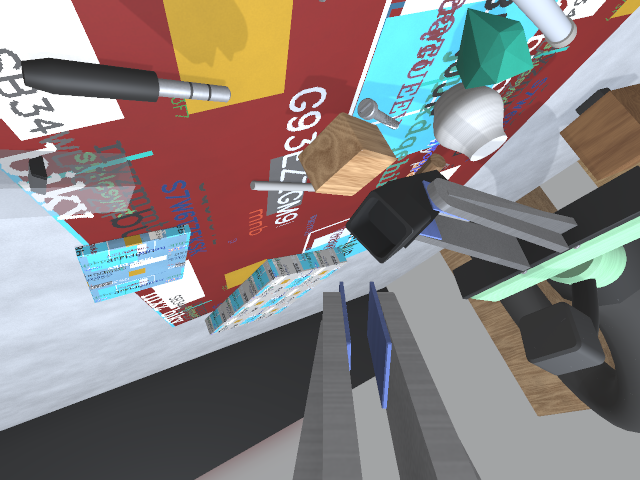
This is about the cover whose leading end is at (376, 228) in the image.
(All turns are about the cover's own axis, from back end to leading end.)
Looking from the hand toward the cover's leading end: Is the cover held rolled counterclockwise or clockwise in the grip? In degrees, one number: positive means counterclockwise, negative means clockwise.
-8.6
